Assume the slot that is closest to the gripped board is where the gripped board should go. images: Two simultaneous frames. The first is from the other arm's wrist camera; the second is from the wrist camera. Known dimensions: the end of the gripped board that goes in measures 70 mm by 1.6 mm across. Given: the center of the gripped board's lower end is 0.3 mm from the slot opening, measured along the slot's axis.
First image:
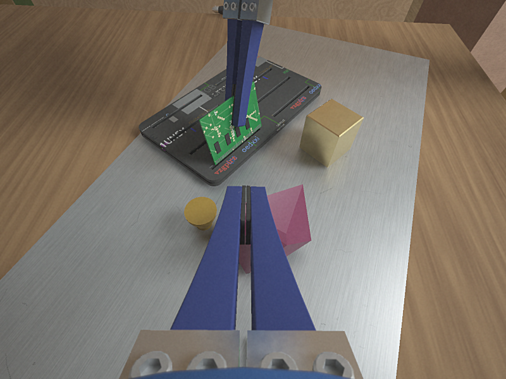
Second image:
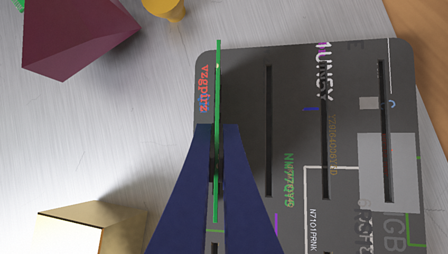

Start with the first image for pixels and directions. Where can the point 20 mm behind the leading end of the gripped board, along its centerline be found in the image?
(235, 127)
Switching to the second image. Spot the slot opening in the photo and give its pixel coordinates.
(217, 129)
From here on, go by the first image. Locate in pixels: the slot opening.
(236, 147)
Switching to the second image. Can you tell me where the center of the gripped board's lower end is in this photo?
(216, 137)
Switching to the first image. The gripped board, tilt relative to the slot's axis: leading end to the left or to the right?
right
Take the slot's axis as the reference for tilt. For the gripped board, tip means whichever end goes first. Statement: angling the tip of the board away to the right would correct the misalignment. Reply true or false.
false
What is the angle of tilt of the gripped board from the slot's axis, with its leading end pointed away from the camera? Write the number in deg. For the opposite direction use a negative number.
-9
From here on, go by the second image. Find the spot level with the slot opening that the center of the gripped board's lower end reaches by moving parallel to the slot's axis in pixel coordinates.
(217, 137)
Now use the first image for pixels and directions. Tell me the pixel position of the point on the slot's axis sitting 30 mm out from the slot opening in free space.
(235, 124)
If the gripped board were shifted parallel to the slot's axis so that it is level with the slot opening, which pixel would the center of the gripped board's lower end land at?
(239, 144)
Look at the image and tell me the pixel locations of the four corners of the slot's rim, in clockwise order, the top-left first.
(210, 167), (257, 127), (259, 129), (212, 169)
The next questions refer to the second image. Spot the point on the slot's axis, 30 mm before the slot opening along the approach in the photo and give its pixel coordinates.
(202, 122)
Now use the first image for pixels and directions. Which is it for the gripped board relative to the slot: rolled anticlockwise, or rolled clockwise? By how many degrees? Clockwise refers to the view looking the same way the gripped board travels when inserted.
0°
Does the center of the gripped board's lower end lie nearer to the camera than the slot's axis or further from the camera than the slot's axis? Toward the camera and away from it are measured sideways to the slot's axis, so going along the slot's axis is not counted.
further
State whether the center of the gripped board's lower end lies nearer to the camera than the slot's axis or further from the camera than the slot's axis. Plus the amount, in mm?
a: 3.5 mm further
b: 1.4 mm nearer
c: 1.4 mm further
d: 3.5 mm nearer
a
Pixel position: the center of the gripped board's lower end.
(239, 144)
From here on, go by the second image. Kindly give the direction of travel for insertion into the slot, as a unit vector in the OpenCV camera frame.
[0.20, 0.12, 0.97]
